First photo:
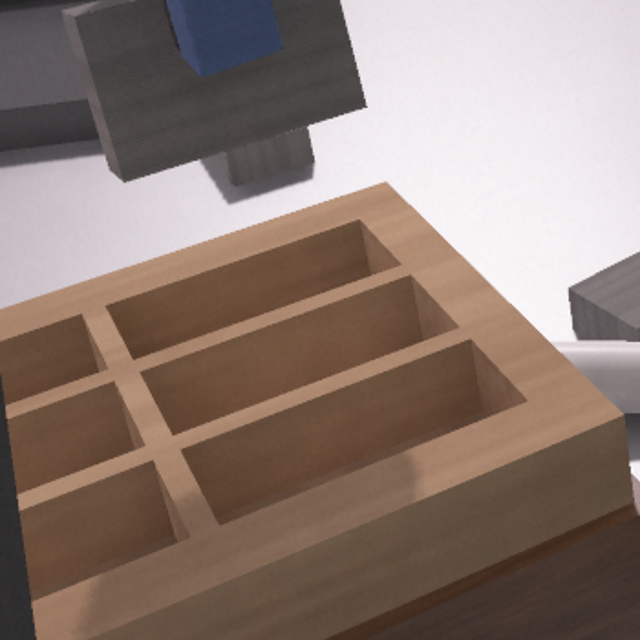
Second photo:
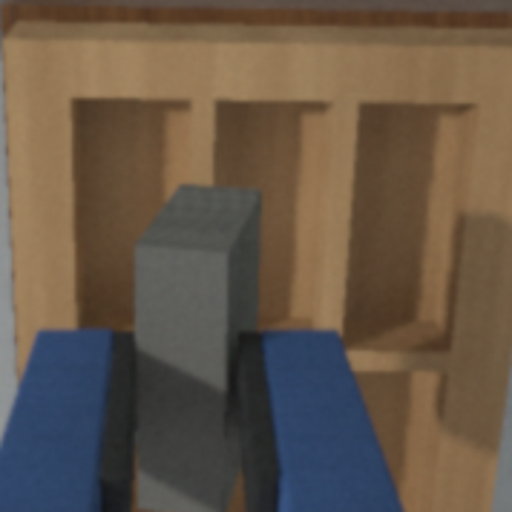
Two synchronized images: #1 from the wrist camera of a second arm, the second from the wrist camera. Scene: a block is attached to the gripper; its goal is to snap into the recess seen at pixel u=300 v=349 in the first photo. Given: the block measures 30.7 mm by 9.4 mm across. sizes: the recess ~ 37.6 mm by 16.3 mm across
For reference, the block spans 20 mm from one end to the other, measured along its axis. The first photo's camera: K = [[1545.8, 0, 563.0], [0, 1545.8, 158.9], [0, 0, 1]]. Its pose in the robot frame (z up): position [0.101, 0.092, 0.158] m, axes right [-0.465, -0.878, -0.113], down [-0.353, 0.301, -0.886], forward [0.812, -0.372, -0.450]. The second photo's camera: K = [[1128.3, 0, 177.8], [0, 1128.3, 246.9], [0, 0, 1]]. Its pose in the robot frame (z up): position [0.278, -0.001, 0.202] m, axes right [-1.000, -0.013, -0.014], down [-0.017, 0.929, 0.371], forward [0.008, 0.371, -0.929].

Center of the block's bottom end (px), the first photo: (239, 138)
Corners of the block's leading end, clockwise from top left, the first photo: (109, 170), (343, 98), (367, 107), (124, 183)
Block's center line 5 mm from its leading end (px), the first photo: (228, 100)
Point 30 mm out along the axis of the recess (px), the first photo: (252, 138)
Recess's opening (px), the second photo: (268, 230)
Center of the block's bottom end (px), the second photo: (219, 309)
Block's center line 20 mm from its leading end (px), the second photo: (181, 387)
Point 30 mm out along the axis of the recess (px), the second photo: (284, 322)
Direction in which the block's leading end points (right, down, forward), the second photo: [0.23, -0.36, 0.91]
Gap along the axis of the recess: 27.0 mm
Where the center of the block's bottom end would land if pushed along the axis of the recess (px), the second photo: (215, 228)
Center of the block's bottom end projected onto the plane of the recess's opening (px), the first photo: (282, 322)
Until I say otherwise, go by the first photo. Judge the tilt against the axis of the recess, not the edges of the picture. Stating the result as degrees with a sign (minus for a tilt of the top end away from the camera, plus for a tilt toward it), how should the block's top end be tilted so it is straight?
+12°
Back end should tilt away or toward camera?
toward
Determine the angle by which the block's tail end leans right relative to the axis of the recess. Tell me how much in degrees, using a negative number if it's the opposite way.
-2
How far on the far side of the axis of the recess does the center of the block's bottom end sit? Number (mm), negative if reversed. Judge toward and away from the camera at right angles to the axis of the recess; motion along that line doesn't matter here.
7.4
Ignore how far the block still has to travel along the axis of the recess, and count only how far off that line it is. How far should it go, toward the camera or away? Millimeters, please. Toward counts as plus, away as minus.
+7.4 mm
